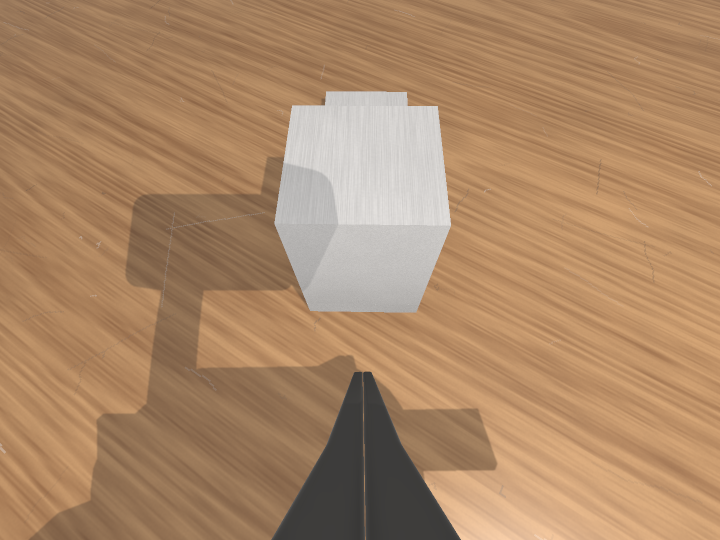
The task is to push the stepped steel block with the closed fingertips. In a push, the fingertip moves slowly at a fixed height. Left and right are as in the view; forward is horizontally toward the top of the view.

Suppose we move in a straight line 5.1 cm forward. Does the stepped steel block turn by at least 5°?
No

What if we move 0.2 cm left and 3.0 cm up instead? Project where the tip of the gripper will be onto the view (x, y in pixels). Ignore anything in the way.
(353, 363)
